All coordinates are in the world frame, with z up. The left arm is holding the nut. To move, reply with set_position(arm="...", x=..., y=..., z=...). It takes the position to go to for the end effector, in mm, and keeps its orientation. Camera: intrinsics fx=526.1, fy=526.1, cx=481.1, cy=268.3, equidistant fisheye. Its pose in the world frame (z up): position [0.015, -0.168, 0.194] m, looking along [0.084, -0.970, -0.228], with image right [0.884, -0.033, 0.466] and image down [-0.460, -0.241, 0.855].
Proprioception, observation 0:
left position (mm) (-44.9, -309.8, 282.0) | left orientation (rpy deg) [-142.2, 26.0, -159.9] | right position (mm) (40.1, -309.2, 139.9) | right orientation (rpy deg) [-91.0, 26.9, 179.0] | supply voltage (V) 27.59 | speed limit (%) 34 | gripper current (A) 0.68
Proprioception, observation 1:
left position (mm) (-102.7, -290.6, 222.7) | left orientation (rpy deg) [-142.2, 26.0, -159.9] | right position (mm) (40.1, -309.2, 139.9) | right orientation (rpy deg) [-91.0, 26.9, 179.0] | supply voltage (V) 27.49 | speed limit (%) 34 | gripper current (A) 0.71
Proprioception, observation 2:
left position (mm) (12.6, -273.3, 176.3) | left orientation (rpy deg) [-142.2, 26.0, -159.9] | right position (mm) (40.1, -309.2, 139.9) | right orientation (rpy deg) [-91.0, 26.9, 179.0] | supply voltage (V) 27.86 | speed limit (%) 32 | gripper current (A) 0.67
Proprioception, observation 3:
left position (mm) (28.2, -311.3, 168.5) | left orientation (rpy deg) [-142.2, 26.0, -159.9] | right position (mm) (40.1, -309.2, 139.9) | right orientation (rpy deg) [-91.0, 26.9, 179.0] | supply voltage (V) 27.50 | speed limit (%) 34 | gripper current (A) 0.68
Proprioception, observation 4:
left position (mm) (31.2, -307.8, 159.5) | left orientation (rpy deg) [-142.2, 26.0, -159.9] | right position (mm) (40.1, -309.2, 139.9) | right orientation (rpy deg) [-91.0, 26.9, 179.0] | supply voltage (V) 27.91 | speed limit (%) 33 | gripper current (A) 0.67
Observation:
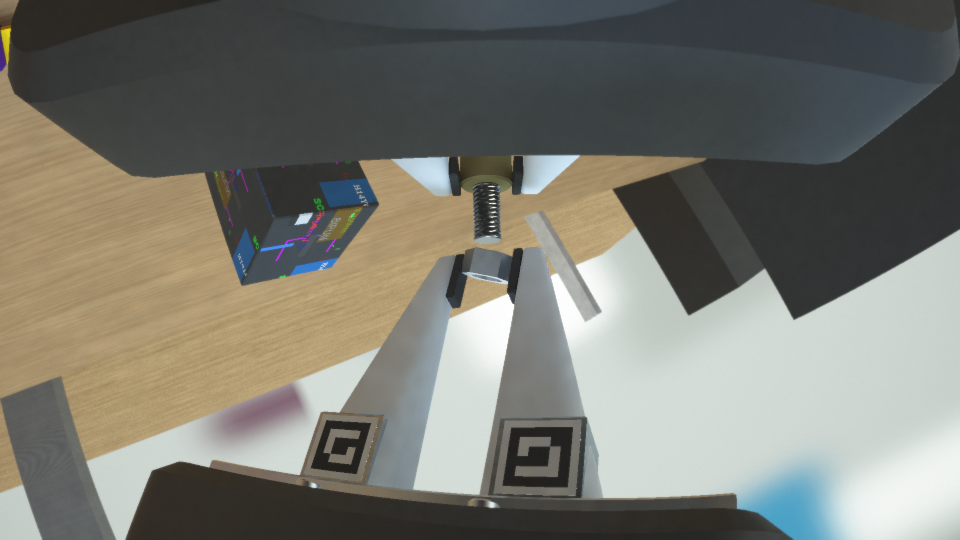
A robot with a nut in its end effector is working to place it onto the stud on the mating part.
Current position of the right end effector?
(40.1, -309.2, 139.9)

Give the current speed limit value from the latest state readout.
33%
